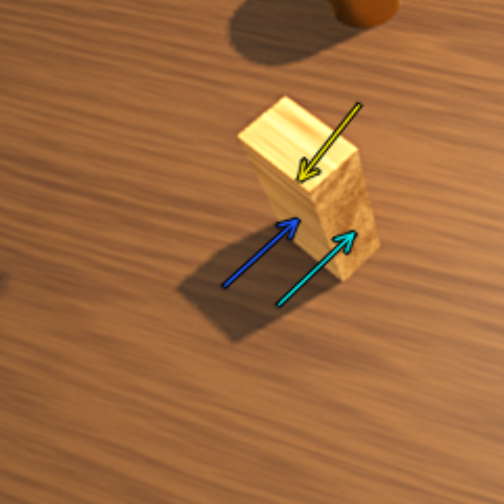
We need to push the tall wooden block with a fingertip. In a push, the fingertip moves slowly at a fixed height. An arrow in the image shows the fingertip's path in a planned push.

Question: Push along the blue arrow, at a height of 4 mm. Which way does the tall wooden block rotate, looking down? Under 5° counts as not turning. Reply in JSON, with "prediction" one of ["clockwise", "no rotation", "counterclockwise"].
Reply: {"prediction": "clockwise"}
